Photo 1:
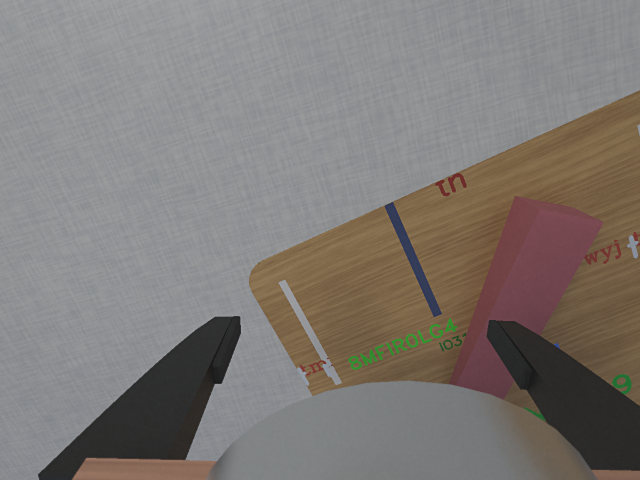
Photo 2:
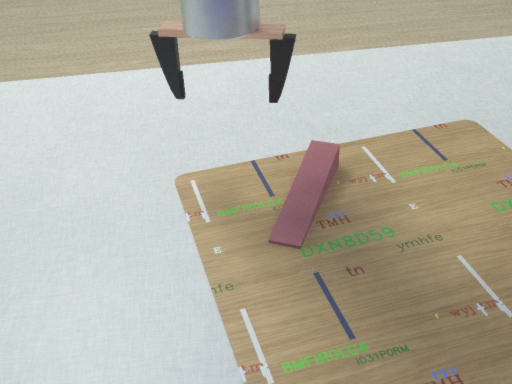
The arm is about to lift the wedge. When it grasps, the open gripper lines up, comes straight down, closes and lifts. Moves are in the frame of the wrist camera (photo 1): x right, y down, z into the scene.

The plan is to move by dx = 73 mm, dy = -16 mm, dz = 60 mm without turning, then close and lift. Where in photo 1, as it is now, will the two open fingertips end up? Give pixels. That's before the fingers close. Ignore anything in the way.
[434, 259] and [601, 261]

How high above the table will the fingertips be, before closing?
6 mm

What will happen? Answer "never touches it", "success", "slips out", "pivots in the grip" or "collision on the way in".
success

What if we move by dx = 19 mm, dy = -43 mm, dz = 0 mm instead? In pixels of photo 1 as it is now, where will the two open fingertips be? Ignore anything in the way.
[305, 177] and [552, 179]

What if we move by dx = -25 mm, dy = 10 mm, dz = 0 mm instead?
[155, 357] and [400, 361]
